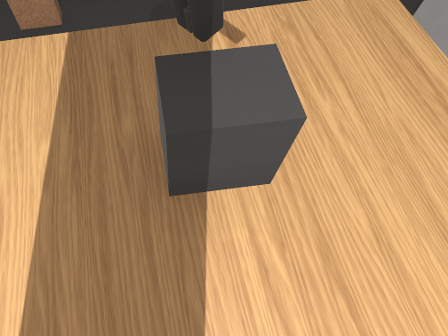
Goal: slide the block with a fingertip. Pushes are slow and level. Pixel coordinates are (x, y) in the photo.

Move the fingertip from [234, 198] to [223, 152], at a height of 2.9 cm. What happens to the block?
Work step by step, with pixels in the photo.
In the photo, it goes mostly up.
The center of mass is at [218, 126]. Projected to the push's height, it's at [217, 132].
The push's line passes through the center of mass.
Pushing up, through the center of mass, slides it with almost no turn.
Answer: It slides along with almost no turn.
